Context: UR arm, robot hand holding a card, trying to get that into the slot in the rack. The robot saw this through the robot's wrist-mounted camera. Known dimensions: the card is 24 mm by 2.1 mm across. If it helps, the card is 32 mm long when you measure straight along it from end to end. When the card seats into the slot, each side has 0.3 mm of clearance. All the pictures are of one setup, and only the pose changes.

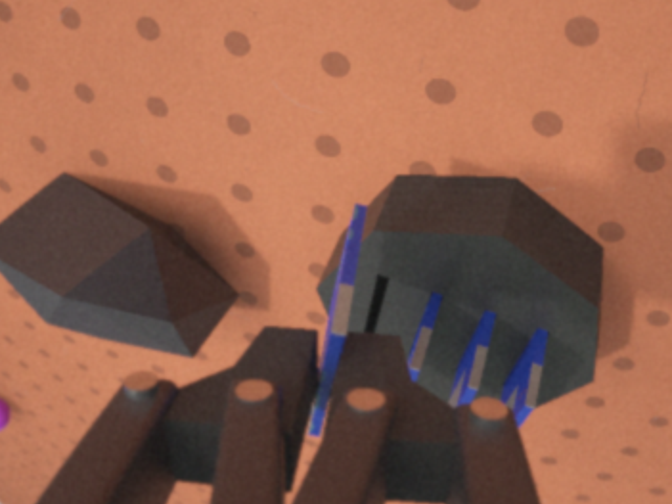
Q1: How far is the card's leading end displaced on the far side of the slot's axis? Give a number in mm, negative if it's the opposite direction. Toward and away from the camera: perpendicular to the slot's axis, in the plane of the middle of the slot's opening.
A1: -26
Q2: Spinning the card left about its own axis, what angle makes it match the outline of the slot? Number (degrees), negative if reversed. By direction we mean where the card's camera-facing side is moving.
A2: 1.6
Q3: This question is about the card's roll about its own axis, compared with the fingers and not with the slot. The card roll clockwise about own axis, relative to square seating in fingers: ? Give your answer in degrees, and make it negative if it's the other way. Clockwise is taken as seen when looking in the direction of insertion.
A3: 10.2
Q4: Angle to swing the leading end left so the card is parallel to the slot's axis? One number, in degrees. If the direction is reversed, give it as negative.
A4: -8.7
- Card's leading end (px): (347, 257)
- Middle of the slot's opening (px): (374, 310)

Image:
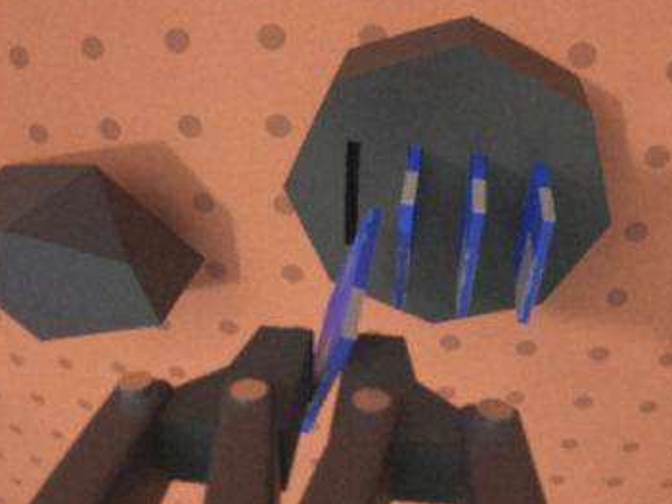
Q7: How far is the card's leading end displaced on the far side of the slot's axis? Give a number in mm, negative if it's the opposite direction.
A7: 2
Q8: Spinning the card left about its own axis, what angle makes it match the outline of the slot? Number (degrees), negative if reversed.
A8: 18.2
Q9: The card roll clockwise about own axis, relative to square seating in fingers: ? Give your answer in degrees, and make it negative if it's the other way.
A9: 18.2
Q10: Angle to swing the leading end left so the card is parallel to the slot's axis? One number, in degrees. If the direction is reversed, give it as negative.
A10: 0.0
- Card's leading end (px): (353, 257)
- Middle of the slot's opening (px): (351, 195)

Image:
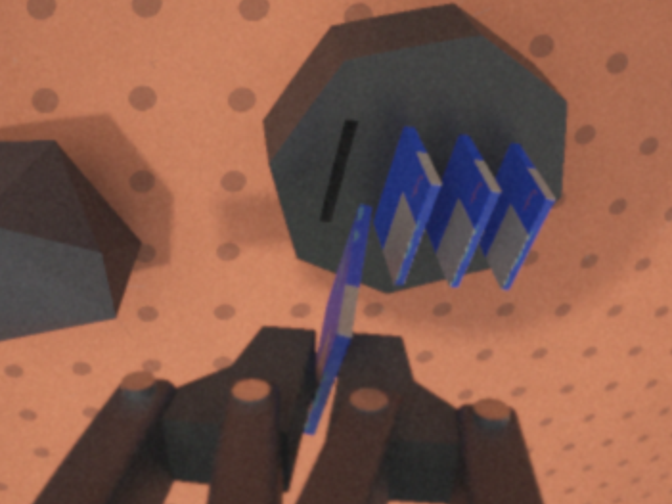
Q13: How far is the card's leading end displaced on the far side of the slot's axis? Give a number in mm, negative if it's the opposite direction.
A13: 5
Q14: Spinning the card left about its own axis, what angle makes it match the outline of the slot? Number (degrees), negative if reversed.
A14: 2.5
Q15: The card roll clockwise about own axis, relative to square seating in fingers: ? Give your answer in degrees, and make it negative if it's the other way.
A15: 14.3
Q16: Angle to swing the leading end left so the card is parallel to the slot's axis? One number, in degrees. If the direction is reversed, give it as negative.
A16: 15.2
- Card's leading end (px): (347, 257)
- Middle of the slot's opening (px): (337, 173)
